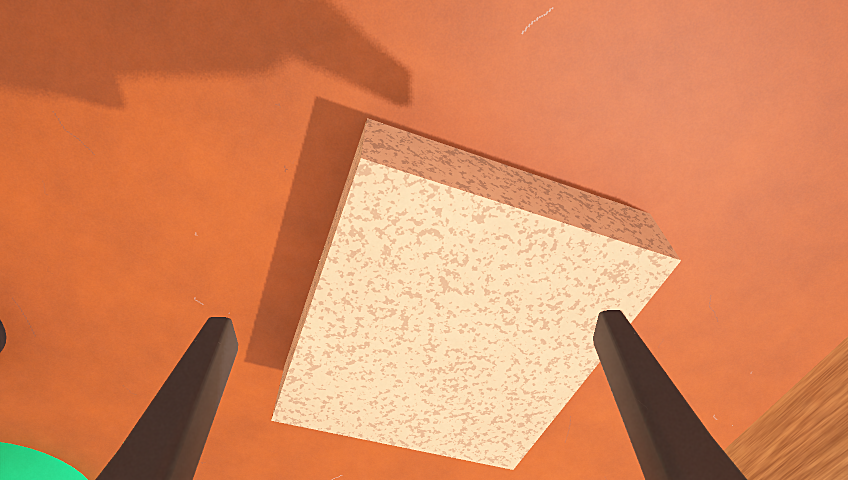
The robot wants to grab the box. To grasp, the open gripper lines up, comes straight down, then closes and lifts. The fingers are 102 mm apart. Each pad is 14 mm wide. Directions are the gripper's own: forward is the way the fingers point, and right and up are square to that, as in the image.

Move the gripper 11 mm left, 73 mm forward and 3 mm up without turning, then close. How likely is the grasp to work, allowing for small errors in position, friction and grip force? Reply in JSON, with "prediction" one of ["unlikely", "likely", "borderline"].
{"prediction": "unlikely"}
